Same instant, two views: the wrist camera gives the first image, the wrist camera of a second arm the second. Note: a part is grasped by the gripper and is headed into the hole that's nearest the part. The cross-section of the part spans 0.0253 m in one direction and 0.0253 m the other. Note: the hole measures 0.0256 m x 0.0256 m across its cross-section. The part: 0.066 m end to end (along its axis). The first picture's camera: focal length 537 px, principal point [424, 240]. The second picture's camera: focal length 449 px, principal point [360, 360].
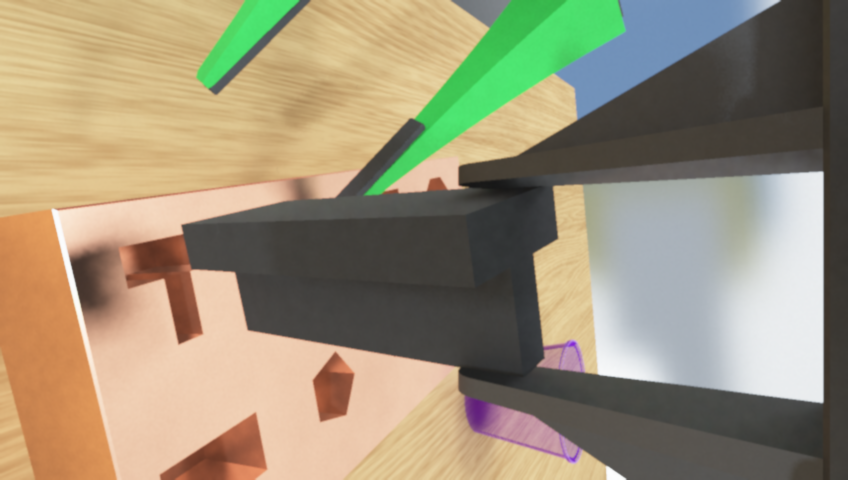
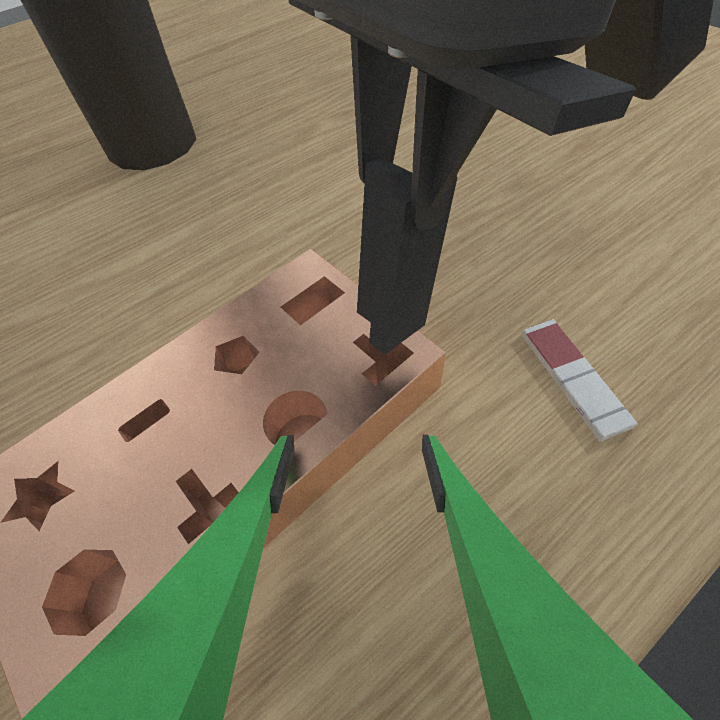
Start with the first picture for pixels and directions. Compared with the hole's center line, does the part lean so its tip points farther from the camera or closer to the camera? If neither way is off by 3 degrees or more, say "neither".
Farther
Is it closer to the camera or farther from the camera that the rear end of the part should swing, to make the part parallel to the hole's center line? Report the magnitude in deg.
10 degrees farther
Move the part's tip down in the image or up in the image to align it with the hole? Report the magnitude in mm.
4 mm down
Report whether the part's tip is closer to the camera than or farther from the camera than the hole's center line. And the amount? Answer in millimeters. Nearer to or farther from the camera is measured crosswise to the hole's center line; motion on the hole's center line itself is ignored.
2 mm closer
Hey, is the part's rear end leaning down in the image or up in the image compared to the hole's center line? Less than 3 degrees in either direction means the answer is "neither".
Down
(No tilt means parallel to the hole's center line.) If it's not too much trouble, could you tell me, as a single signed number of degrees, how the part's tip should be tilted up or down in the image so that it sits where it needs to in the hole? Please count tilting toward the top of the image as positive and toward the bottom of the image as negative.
-4°
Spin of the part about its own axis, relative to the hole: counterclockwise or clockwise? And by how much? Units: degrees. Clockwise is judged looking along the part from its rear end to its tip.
2 degrees counterclockwise
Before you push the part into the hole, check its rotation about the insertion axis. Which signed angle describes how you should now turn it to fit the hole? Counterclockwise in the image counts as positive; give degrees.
-2°
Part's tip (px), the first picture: [249, 269]
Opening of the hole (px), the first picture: [180, 288]
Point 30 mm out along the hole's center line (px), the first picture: [274, 285]
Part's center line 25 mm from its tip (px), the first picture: [328, 273]
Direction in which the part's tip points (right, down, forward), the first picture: [-0.79, 0.00, 0.61]
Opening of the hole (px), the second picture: [376, 353]
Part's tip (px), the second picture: [383, 323]
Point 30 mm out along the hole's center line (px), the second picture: [373, 313]
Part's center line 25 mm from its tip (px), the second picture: [389, 276]
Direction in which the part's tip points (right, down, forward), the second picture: [-0.05, 0.66, 0.75]
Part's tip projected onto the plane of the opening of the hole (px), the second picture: [384, 356]
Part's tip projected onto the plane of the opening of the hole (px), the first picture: [171, 273]
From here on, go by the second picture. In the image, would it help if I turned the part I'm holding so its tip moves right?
Yes
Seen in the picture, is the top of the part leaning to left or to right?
right
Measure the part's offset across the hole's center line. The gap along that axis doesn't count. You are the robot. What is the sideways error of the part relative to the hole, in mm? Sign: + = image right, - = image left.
+4 mm
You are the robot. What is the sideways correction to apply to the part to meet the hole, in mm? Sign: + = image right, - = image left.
-4 mm
